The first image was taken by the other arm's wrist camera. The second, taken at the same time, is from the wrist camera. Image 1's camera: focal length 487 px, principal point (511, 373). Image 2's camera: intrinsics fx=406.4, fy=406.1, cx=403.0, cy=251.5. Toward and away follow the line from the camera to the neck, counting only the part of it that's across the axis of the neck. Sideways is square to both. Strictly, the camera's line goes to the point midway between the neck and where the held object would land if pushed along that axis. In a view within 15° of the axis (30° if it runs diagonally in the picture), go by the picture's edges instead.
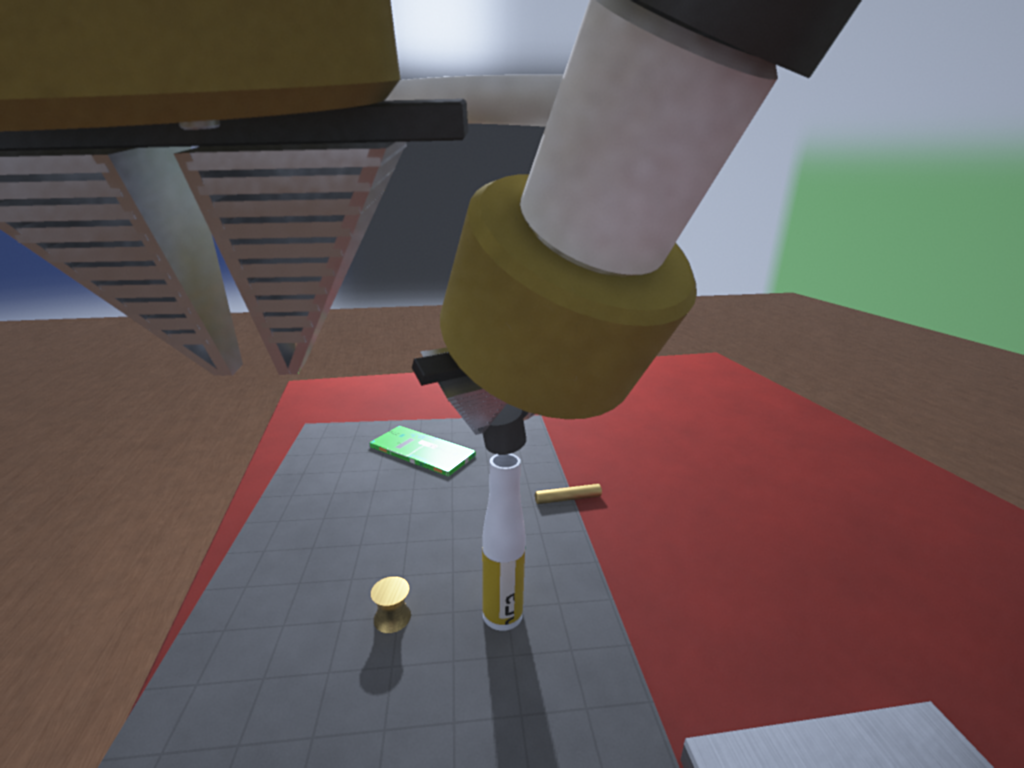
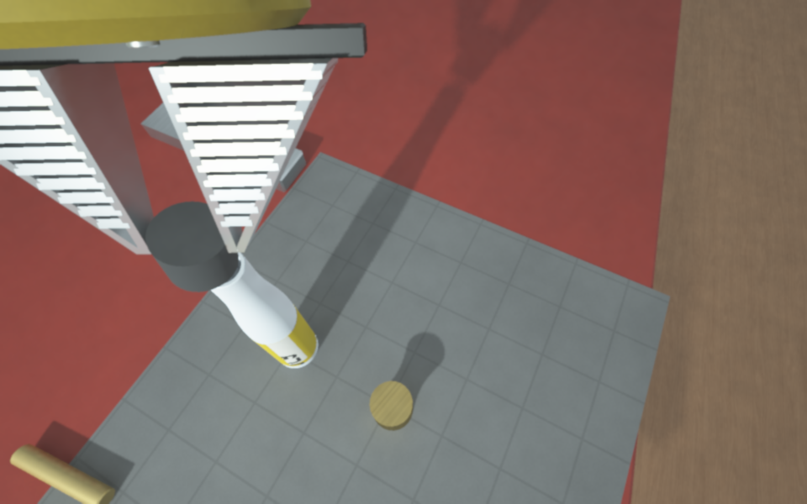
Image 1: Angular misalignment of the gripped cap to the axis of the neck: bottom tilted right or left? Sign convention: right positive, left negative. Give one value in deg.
9
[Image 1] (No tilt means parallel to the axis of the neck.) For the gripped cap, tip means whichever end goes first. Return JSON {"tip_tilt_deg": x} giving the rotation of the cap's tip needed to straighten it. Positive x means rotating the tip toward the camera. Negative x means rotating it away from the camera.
{"tip_tilt_deg": 8}
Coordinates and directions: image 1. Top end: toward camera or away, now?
toward
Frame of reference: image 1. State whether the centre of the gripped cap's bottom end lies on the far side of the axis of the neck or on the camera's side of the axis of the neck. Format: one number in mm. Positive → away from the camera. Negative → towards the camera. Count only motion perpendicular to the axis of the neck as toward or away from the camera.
3
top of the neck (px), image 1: (505, 460)
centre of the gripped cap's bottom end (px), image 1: (505, 441)
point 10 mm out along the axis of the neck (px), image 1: (505, 442)
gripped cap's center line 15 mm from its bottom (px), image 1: (501, 416)
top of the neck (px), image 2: (222, 267)
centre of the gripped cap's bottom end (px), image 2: (203, 261)
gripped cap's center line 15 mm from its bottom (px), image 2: (190, 236)
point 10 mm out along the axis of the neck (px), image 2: (208, 253)
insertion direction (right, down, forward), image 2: [0.02, 0.47, 0.88]
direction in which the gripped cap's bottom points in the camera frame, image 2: [-0.19, 0.48, 0.86]
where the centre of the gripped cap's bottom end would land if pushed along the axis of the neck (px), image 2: (215, 273)
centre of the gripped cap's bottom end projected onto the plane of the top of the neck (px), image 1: (505, 457)
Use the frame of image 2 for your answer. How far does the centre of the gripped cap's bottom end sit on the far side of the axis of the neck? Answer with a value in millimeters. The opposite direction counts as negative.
0
